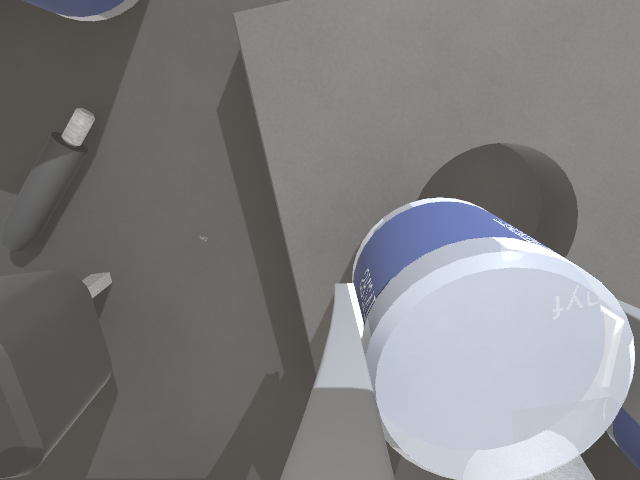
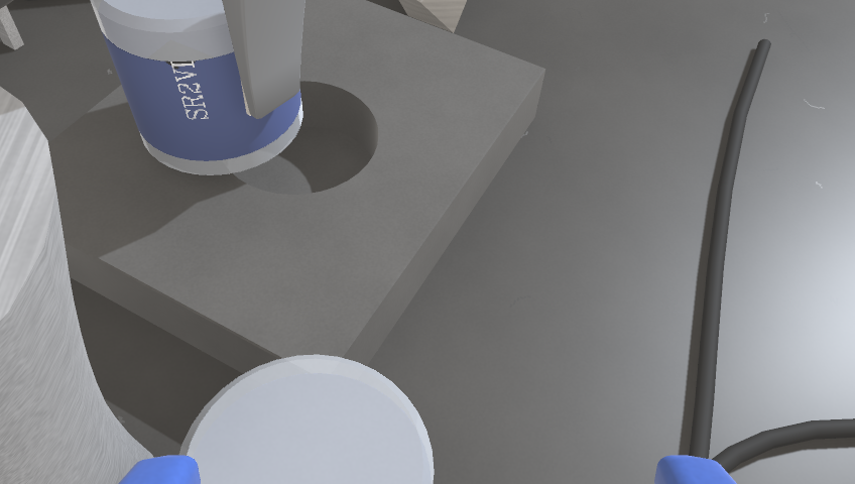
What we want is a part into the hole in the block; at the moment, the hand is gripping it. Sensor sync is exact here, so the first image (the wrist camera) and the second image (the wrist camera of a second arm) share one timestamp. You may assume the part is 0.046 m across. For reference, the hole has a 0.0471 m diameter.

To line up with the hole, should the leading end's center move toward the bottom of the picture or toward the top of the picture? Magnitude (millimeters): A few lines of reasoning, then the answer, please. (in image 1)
Leading end at [432, 276], hole at [493, 228]
Gap along the axis ≈ 2.9 mm
Pushed straight in, it lands at [430, 272]
Its miss has a component of 44.3 px toward the bottom of the picture
Scale that way ≈ 3.34 px/mm
Offset = 44.3 / 3.34 = 13.3 mm
Answer: up, 13.3 mm

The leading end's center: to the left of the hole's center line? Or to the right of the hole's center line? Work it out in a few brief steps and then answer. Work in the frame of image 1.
Leading end at [432, 276], hole at [493, 228]
Gap along the axis ≈ 2.9 mm
Pushed straight in, it lands at [430, 272]
Its miss has a component of 58.7 px to the left
Scale that way ≈ 3.49 px/mm
Offset = 58.7 / 3.49 = 16.8 mm
Answer: left

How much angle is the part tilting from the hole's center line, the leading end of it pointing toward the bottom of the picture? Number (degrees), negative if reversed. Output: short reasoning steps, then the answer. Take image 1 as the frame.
Leading end at [432, 276]
30 mm back along its center line: [464, 327]
If it were straight, that would be at [469, 327]
The difference has a component of 0.1 px toward the bottom of the picture
At about 4.23 px/mm, that's 0.1 / 4.23 = 0.0 mm
Its rear end leans asin(0.0 / 30) = 0° that way
Answer: 0

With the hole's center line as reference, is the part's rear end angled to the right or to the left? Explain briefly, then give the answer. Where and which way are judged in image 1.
Leading end at [432, 276]
30 mm back along its center line: [464, 327]
If it were straight, that would be at [469, 327]
The difference has a component of 5.0 px to the left
At about 4.66 px/mm, that's 5.0 / 4.66 = 1.1 mm
Its rear end leans asin(1.1 / 30) = 2° that way, so its leading end points to the right
Answer: left

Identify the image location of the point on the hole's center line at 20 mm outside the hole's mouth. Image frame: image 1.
[527, 250]

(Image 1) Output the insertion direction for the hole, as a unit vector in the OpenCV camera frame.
[0.00, -0.28, 0.96]

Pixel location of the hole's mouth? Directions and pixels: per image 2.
[298, 134]

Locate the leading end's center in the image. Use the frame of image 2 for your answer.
[224, 122]

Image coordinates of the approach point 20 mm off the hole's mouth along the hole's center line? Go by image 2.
[292, 81]

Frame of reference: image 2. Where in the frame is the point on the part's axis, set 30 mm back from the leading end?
[202, 36]

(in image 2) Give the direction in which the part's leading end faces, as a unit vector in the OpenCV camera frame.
[-0.02, 0.62, 0.78]

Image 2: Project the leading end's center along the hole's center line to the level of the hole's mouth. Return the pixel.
[225, 129]
